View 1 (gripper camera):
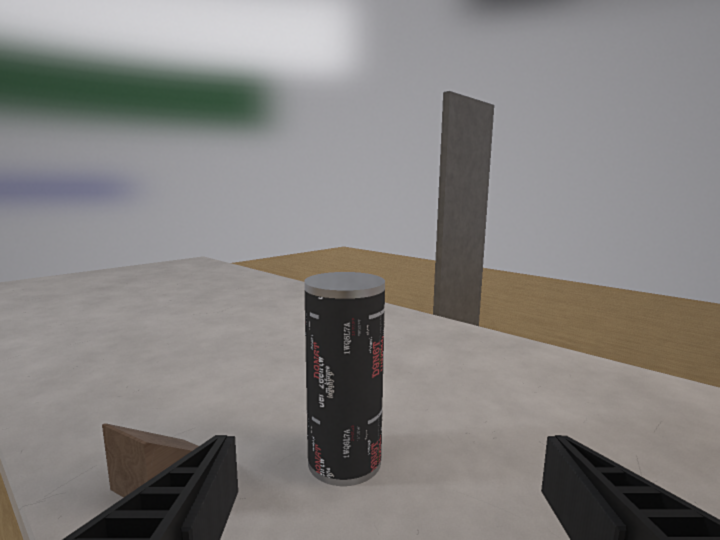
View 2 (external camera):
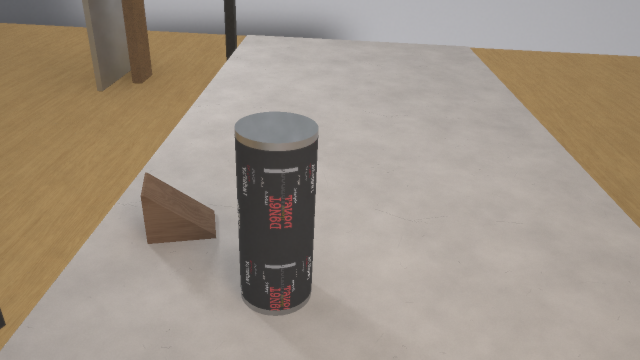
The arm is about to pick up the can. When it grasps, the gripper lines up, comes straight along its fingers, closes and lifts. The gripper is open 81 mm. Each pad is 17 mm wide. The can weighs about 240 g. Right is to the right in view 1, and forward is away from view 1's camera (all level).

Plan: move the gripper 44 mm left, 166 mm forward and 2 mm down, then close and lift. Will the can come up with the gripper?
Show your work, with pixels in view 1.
Open fingertips: (243, 297) and (366, 298)
Their height above the table: 123 mm
Way in: a finger hits the can at (368, 318).
Answer: No.
